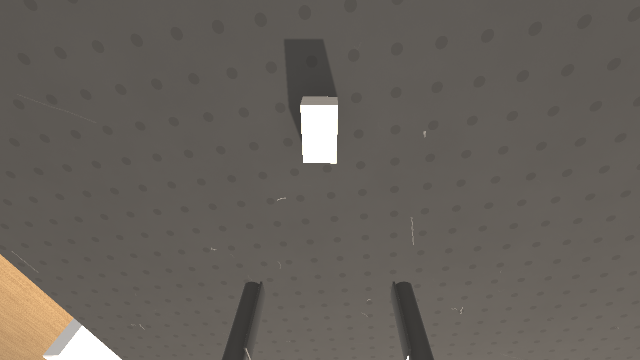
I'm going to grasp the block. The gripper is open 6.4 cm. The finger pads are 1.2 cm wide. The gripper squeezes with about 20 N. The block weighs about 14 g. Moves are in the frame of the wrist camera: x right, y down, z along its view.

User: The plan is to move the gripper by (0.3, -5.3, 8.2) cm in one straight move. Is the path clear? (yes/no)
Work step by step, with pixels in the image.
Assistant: Path of the gripper's tip: (327, 288) to (327, 181)
Height above the table: 9.0 cm to -0.8 cm
After 9.0 cm, a finger hits the table at (369, 180).
Answer: no

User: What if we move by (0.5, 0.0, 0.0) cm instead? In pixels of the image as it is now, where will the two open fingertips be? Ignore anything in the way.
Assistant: (274, 288) and (401, 288)

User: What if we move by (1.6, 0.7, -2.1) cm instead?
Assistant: (290, 325) and (443, 326)
